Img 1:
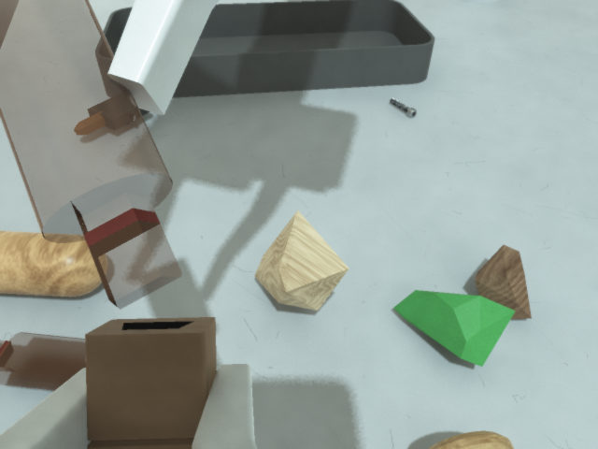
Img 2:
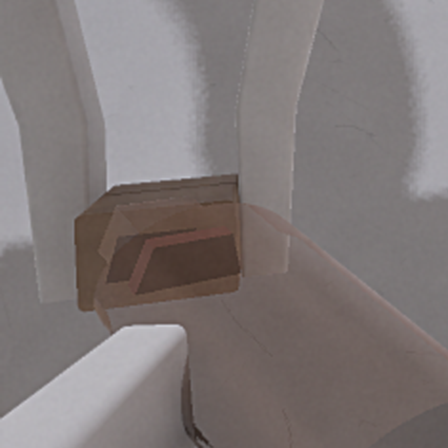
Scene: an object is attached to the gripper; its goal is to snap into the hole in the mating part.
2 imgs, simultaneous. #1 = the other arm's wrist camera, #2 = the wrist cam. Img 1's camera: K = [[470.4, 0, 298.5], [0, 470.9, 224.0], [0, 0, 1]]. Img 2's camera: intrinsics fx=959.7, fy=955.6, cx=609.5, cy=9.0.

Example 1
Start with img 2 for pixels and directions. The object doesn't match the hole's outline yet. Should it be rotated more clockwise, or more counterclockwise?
It should be rotated more counterclockwise.

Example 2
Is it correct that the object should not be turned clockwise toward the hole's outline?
Yes

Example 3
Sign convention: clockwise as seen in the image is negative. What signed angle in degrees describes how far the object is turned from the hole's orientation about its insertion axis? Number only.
-5

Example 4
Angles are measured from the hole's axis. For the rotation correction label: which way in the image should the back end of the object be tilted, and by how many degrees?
Left, 27°

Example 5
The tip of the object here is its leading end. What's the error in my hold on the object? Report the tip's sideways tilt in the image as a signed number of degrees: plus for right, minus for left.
-27°

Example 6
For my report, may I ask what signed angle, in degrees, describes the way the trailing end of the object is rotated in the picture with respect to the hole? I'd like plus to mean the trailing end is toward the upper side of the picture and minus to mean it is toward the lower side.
-15°

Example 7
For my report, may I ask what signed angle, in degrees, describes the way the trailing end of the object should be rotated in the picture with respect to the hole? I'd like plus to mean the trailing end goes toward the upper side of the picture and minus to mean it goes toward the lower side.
+15°

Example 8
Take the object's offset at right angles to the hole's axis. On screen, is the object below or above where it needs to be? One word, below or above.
above

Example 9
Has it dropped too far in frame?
No

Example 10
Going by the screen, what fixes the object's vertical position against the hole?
Bring it lower
